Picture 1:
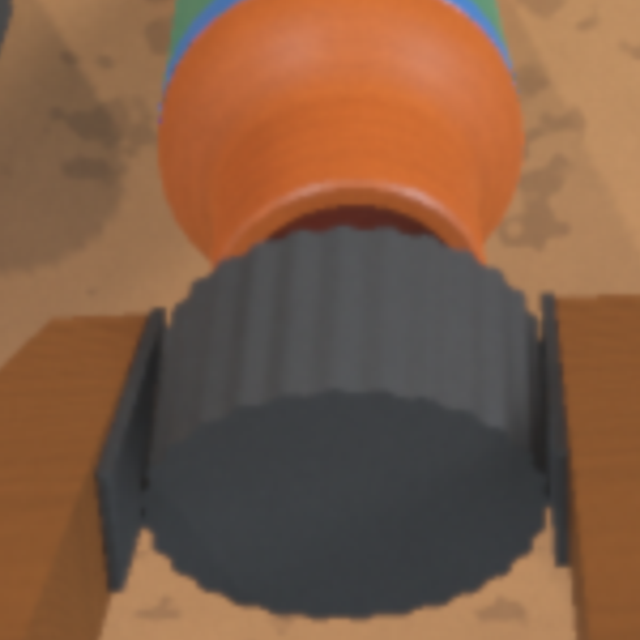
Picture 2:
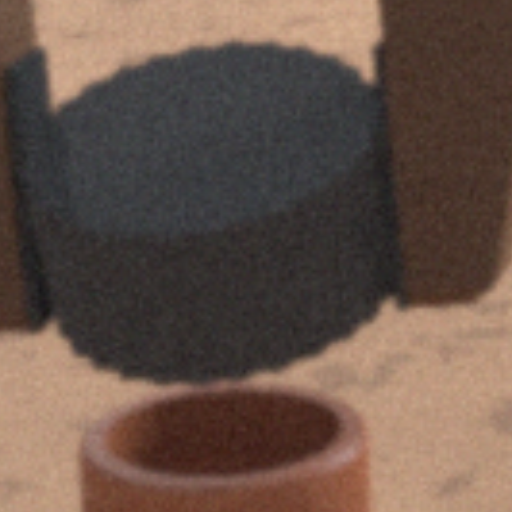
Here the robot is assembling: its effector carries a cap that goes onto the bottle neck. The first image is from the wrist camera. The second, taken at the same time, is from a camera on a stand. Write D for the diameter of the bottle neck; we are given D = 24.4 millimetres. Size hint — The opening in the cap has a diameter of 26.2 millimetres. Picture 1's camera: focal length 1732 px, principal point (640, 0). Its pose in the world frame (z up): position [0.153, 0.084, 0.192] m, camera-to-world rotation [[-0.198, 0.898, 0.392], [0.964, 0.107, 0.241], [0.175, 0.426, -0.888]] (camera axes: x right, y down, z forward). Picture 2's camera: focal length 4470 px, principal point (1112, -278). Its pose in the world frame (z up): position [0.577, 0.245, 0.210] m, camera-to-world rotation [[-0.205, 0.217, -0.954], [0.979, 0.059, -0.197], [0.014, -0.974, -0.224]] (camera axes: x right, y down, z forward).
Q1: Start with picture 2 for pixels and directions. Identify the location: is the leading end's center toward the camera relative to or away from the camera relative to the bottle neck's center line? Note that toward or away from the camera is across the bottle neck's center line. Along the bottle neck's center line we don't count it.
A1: away
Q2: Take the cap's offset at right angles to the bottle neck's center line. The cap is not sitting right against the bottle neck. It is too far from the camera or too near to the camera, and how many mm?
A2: Too far from the camera, by 3.5 mm.
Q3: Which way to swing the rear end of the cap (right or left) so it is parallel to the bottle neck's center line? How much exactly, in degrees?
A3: right, 8 degrees
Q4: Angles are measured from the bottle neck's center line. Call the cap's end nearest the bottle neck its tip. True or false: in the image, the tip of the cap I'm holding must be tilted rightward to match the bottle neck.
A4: False
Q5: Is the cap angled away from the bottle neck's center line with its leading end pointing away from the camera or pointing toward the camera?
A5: away
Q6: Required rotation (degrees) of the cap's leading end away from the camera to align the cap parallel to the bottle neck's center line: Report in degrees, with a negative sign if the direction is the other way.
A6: -14
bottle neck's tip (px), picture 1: (351, 301)
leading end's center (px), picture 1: (355, 352)
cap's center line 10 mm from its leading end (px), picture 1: (350, 457)
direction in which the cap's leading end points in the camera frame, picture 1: [-0.08, -0.65, 0.76]
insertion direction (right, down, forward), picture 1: [-0.17, -0.43, 0.89]
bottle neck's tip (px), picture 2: (224, 432)
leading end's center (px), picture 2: (232, 281)
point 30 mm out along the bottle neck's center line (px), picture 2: (213, 96)
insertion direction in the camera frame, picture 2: [-0.01, 0.97, 0.22]
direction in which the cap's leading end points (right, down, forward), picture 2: [0.07, 0.88, 0.47]
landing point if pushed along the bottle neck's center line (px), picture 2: (236, 416)
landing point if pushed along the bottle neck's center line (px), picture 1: (351, 266)
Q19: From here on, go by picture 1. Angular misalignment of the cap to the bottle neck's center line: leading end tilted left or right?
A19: right
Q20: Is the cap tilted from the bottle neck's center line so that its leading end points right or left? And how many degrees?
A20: right, 4 degrees
